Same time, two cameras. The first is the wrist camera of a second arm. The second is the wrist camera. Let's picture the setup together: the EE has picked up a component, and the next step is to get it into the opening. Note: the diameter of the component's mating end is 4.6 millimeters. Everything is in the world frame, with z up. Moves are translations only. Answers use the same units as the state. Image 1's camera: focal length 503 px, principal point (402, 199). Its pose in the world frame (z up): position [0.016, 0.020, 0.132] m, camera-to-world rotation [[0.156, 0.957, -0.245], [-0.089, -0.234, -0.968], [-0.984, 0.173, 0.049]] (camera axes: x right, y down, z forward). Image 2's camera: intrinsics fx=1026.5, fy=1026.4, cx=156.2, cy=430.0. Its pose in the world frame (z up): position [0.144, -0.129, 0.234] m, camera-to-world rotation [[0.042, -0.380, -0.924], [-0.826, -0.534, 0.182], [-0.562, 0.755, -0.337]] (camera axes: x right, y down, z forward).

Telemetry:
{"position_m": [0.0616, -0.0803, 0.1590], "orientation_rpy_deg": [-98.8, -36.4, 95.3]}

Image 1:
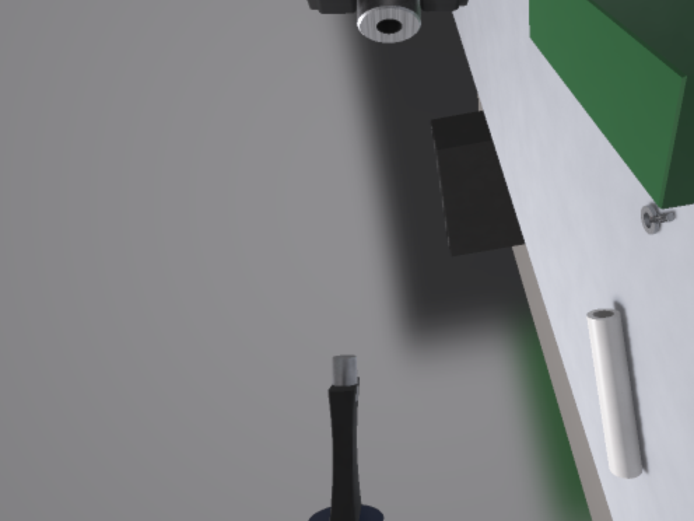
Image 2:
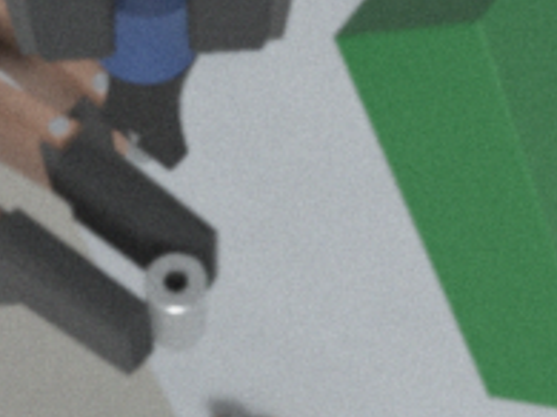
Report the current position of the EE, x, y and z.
[0.0616, -0.0803, 0.1590]
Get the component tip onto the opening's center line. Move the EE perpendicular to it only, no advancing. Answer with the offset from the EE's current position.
[0.0013, 0.0021, -0.0105]
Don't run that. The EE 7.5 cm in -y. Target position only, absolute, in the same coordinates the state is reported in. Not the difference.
[0.0616, -0.1553, 0.1590]
